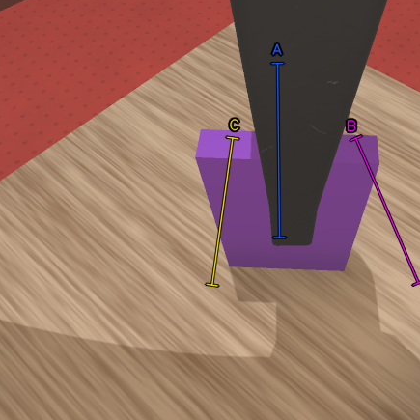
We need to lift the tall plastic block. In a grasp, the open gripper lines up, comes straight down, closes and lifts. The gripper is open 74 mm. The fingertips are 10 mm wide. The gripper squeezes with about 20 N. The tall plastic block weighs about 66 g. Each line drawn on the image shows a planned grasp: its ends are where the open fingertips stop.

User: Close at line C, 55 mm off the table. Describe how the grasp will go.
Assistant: It's held firmly, and lifts cleanly.
